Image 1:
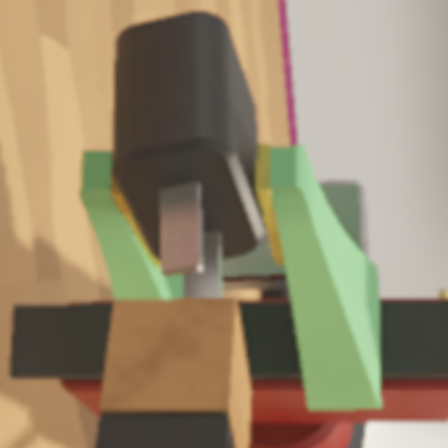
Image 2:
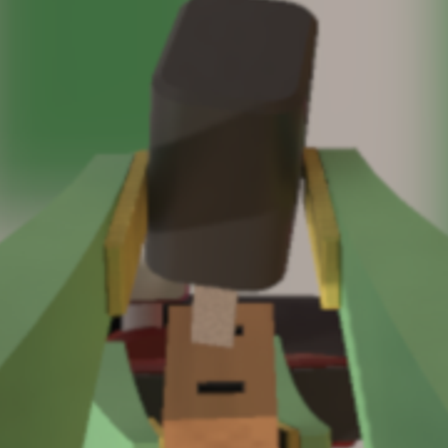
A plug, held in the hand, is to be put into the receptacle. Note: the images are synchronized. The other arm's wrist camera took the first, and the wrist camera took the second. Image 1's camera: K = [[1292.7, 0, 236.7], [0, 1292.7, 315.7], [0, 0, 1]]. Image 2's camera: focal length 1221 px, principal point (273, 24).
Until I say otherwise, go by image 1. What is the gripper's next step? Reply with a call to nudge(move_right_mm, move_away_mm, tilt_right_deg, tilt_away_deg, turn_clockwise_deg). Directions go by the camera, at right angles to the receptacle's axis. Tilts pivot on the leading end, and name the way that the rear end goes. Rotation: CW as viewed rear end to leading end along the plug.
nudge(-0.3, -1.9, 5, -1, -9)

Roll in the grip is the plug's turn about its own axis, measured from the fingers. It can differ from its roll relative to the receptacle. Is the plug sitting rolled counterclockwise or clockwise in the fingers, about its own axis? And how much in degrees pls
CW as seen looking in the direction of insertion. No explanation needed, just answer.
8.8° clockwise
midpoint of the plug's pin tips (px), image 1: (192, 296)
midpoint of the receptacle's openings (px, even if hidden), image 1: (186, 348)
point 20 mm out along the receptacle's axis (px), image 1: (195, 244)
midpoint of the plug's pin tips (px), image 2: (218, 314)
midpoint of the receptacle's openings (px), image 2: (220, 358)
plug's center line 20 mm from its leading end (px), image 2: (226, 212)
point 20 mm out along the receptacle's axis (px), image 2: (216, 262)
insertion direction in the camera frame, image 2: [0.01, 0.87, 0.49]
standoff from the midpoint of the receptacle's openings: 11.1 mm
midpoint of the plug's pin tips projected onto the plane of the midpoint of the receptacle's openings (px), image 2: (221, 367)
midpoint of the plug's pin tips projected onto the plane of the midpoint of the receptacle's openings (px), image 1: (187, 355)
